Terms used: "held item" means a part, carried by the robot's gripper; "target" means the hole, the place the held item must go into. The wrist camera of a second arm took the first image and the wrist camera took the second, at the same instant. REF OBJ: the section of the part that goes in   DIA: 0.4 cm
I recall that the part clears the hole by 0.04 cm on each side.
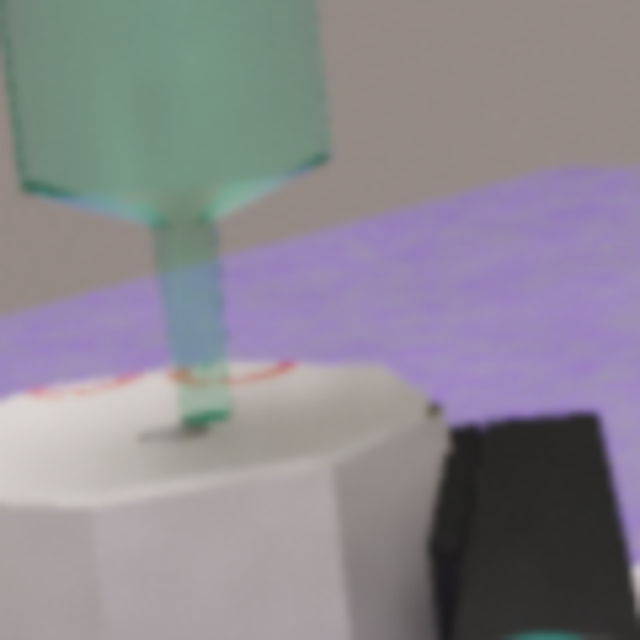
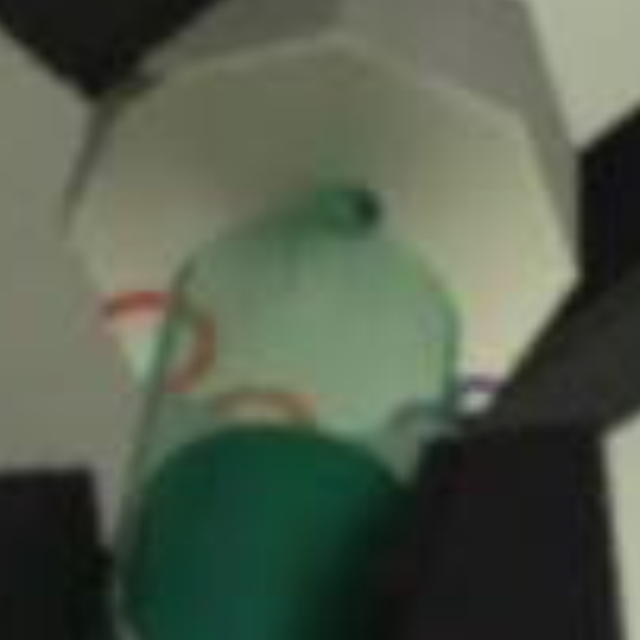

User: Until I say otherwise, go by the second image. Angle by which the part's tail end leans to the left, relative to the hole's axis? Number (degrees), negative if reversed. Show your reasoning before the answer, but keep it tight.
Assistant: Tip at (332, 194)
30 mm back along its center line: (288, 487)
If it were straight, that would be at (290, 487)
The difference has a component of 1.9 px to the left
At about 17.1 px/mm, that's 1.9 / 17.1 = 0.1 mm
Its tail end leans asin(0.1 / 30) = 0° that way
Answer: 0
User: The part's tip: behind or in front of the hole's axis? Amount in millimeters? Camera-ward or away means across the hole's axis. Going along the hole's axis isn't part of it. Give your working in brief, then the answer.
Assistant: The second image: tip at (332, 194), hole at (347, 213)
The first image: tip at (206, 417), hole at (173, 433)
Let g be the gap along the axis, d the offset away from the second image's camera, and s the offset to the right in the second image
s ≈ -1.2 mm
In the second image it looks -1.1 mm out along the axis: 0.59 g + 0.81 d = -1.1
In the first image it looks 0.7 mm out along the axis: 0.98 g + 0.19 d - 0.1 s = 0.7
Solving: g = 1.0 mm, d = -2.1 mm
Answer: 2.1 mm in front
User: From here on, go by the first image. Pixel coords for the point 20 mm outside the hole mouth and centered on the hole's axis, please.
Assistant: (133, 112)
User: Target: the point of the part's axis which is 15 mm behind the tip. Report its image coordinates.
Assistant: (177, 175)
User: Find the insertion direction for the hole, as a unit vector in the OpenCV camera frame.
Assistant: [0.09, 0.98, 0.19]
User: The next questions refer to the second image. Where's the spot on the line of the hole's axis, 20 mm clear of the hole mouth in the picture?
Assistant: (323, 398)
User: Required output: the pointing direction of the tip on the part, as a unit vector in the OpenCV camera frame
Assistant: [0.00, -0.60, 0.80]
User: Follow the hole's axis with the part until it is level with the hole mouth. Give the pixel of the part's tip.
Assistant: (333, 185)
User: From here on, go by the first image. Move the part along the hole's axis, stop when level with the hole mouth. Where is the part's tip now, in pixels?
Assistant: (208, 433)
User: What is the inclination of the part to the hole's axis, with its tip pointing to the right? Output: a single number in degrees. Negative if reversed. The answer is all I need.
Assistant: 0
